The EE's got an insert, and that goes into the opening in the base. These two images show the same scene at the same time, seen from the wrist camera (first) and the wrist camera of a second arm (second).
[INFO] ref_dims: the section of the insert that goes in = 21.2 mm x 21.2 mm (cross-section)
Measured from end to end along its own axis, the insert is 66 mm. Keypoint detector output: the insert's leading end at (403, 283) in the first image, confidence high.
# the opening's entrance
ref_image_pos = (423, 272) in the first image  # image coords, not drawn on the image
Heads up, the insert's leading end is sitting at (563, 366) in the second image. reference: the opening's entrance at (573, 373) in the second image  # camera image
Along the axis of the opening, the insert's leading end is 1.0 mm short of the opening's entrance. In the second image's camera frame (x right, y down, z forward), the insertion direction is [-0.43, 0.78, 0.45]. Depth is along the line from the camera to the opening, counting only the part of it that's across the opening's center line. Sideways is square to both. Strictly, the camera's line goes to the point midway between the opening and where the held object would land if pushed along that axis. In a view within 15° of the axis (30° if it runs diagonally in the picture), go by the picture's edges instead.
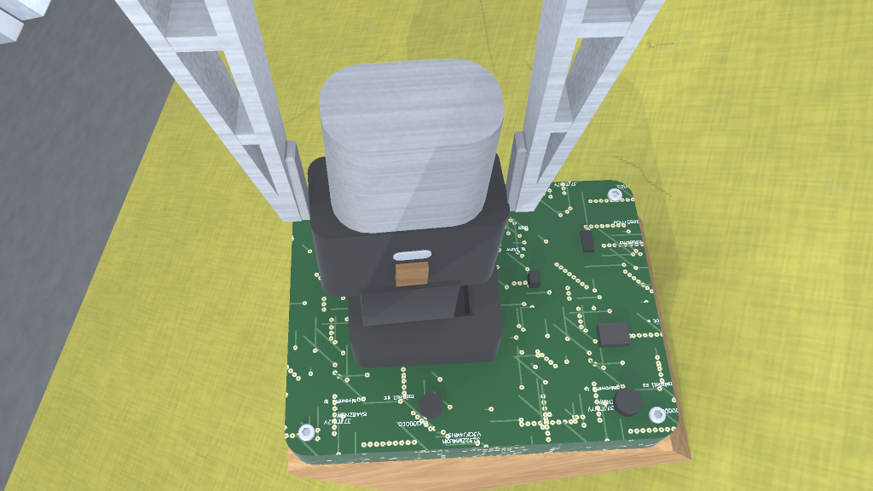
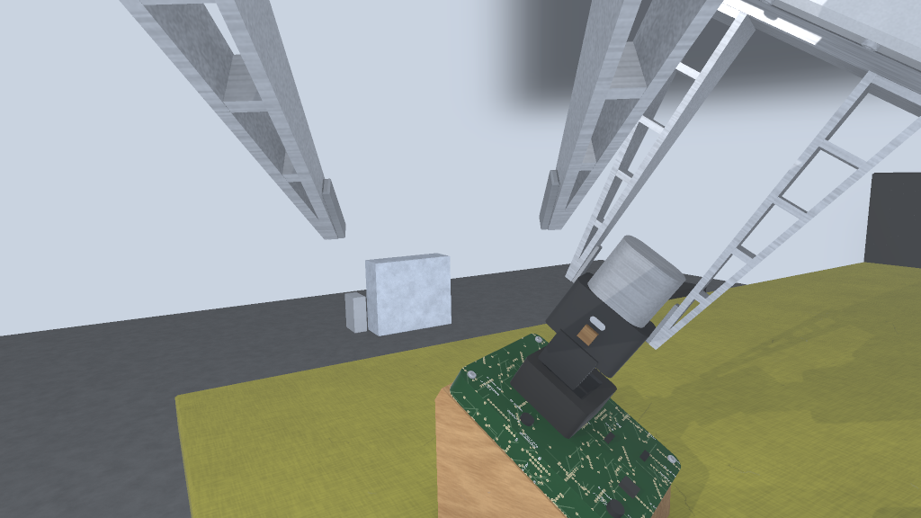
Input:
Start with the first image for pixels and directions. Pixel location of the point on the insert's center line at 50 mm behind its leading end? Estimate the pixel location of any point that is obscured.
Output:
(409, 162)
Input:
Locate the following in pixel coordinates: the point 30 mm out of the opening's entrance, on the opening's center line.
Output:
(422, 212)
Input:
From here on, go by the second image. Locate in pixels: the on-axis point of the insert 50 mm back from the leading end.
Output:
(629, 287)
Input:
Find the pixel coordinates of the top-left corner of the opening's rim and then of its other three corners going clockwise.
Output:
(544, 364), (565, 351), (600, 382), (581, 397)
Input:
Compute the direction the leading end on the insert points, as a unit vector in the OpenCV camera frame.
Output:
[-0.48, 0.76, 0.44]
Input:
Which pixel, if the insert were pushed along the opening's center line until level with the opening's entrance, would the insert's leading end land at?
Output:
(562, 368)
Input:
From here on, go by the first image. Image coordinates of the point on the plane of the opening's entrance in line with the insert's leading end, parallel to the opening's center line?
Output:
(403, 284)
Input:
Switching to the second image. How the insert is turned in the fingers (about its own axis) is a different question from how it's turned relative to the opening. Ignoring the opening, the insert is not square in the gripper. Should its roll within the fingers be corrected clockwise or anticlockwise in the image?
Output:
Clockwise
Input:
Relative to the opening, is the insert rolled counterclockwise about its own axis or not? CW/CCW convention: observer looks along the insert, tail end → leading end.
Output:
Yes
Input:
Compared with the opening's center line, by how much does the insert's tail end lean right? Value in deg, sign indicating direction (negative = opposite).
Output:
+3
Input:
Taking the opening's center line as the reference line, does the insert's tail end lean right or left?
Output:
Right
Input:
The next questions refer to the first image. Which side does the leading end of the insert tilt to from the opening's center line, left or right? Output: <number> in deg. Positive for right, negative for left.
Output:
-3
